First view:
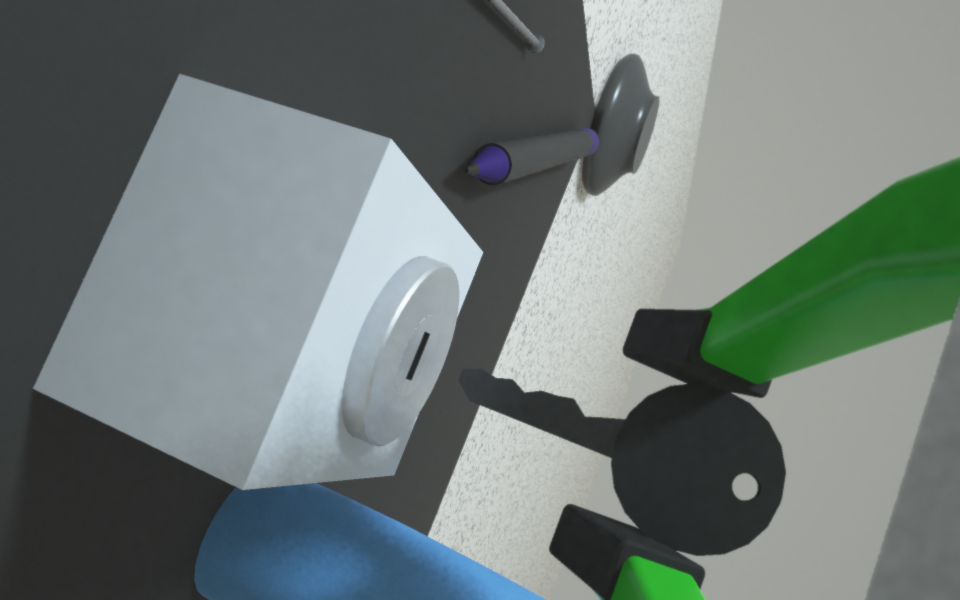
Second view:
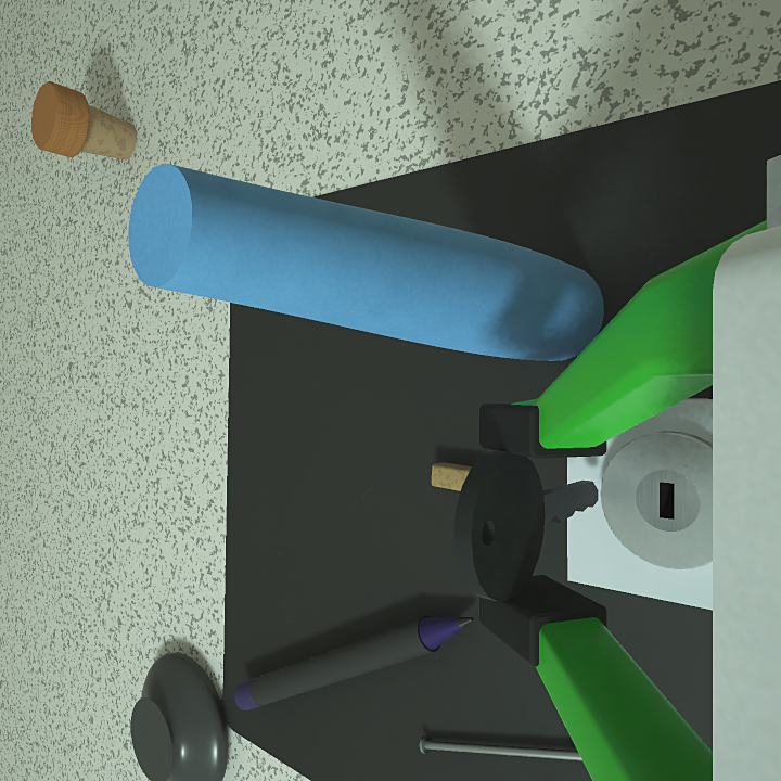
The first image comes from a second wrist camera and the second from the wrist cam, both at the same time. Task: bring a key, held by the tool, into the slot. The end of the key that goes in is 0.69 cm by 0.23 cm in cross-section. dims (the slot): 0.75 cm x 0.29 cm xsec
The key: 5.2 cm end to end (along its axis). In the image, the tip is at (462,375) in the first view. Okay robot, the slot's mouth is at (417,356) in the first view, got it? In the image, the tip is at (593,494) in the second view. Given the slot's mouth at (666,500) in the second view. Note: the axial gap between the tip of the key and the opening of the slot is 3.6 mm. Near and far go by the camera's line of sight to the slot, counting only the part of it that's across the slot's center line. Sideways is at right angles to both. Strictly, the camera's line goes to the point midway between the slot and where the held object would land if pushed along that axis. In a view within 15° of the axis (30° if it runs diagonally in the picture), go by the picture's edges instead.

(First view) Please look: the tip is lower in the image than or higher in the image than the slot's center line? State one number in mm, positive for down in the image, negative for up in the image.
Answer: +0.3
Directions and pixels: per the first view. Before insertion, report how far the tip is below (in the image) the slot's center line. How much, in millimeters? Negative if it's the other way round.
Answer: +0.3
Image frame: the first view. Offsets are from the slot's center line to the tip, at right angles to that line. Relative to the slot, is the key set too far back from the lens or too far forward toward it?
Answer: Too far back from the lens, 14.3 mm.
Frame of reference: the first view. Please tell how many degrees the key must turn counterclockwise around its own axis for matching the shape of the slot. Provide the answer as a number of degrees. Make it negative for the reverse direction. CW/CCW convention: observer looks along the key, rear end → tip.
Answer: 0
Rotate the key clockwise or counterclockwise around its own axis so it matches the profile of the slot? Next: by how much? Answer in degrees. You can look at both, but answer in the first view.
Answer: 0°
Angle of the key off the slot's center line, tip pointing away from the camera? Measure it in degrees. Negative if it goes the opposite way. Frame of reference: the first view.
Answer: 0
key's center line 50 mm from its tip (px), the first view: (767,495)
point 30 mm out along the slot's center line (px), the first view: (611,432)
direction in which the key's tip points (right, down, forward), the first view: [-0.91, -0.33, 0.27]
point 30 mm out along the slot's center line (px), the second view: (614,524)
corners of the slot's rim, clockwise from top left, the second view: (659,482), (674,483), (674,519), (659,517)
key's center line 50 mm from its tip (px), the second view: (468,535)
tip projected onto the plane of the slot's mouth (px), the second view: (599,492)
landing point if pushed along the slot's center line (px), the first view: (443,367)
